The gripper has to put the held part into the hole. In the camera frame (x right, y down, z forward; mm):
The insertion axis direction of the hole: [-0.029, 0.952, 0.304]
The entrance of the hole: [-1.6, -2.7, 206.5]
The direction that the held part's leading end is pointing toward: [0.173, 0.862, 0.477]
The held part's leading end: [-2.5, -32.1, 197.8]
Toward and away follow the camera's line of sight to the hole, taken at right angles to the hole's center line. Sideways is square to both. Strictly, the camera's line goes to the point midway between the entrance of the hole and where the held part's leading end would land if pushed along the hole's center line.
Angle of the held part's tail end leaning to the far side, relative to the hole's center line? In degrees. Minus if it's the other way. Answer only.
-11
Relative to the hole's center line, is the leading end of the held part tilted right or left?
Right
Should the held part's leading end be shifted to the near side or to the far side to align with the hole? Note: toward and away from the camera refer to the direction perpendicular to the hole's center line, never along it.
Near side
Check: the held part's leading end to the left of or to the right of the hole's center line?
Left
